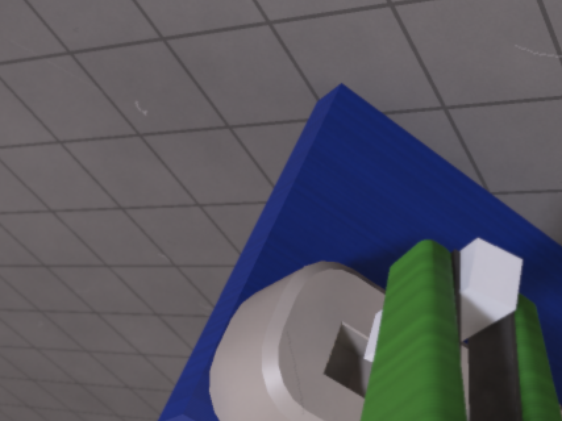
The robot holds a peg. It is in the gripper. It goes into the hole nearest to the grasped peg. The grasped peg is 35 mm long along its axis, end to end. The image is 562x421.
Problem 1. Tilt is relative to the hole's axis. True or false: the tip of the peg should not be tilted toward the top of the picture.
False
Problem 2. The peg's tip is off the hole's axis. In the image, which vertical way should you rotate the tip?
Up
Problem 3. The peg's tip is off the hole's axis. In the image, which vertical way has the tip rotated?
Down
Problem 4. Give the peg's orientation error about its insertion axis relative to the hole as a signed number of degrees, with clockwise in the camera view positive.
-3°
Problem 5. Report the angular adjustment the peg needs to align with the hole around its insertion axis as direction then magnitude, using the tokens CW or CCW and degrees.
CW 3
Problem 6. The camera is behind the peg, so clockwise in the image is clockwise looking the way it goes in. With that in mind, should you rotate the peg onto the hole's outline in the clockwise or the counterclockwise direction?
Rotate it in the clockwise direction.
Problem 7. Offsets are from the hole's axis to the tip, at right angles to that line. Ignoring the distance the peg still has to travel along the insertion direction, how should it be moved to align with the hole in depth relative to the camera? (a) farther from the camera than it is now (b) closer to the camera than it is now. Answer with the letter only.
b
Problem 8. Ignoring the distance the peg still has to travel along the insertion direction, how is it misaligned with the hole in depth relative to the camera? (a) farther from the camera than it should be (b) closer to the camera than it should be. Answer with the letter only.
a
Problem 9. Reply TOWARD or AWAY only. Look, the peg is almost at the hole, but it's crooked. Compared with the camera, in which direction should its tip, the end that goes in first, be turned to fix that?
TOWARD
